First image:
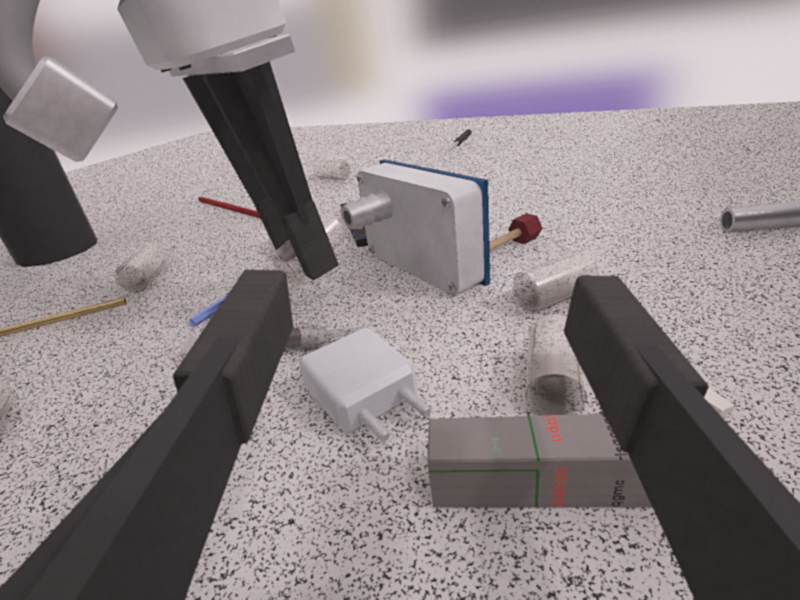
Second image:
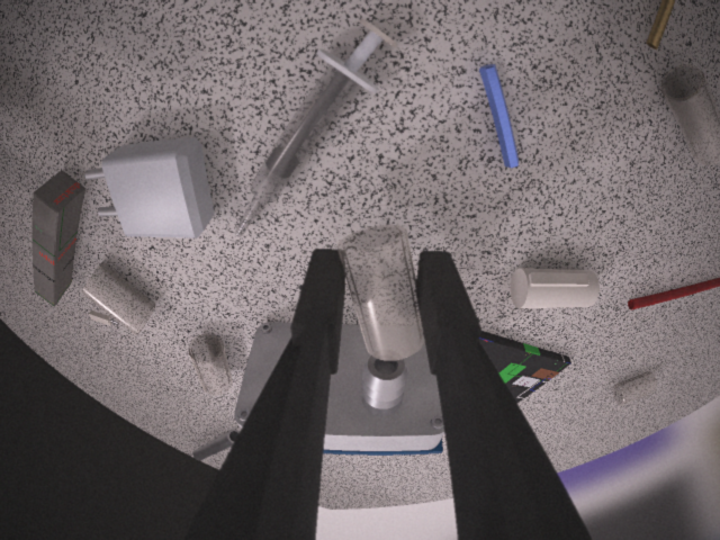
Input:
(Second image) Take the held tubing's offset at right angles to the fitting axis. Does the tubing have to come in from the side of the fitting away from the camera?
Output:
Yes
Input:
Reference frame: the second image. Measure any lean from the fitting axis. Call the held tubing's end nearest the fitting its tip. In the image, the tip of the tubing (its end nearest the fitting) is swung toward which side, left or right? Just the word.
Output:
right
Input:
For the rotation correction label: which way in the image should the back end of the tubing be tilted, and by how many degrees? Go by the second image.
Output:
Right, 16°
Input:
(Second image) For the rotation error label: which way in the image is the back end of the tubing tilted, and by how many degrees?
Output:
Left, 16°
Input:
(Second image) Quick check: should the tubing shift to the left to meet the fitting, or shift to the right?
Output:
It should shift to the left.
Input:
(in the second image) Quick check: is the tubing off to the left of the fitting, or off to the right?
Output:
It's off to the right.
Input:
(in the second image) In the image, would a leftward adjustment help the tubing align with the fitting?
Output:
Yes
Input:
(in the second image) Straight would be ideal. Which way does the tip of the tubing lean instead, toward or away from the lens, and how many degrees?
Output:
Toward the lens, 13°
